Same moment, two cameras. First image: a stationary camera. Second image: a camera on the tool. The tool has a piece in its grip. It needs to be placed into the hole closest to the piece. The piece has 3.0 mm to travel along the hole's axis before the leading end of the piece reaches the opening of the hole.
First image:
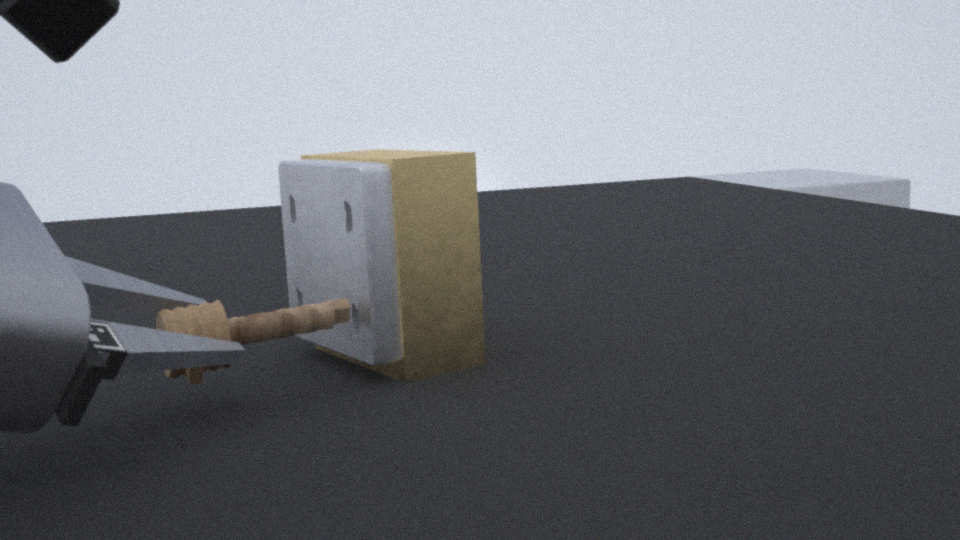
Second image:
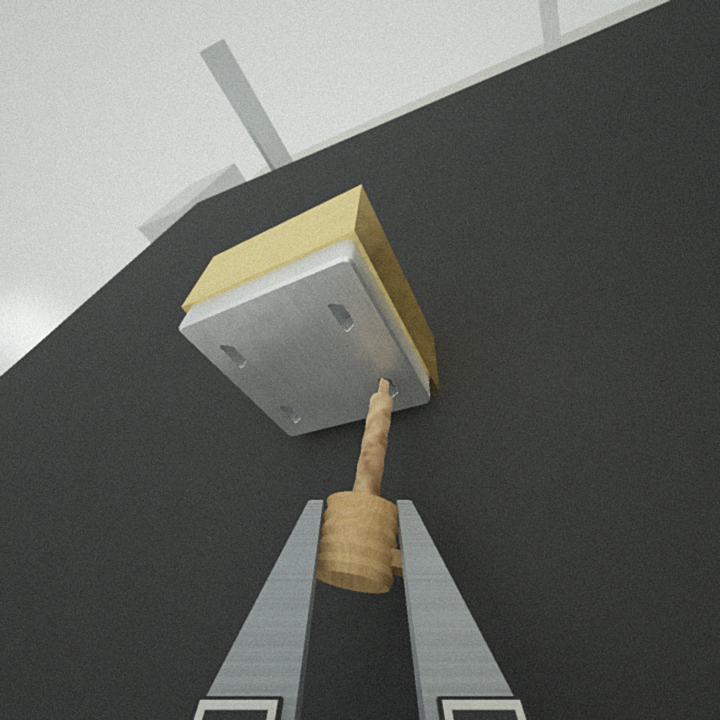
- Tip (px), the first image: (348, 311)
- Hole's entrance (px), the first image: (355, 320)
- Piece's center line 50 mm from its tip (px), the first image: (226, 333)
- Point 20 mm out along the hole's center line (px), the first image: (311, 328)
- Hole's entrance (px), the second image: (388, 387)
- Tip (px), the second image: (384, 386)
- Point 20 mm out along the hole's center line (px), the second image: (388, 425)
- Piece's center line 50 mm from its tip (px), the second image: (364, 504)
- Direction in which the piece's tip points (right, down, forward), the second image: [0.18, -0.75, 0.63]
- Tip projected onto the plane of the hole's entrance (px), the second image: (384, 381)
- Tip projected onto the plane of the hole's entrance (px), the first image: (354, 310)

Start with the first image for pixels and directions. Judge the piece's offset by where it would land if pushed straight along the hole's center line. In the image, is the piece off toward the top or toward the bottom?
Top

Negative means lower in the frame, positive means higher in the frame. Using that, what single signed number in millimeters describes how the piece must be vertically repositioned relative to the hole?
-4 mm

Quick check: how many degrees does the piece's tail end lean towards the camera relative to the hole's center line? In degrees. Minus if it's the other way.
-8

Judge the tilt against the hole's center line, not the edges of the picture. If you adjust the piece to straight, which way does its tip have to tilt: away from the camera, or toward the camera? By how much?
Away from the camera, 8 degrees

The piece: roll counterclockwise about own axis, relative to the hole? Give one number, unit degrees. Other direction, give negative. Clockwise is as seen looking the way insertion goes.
-29

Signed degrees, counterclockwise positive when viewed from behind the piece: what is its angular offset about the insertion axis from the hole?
-29
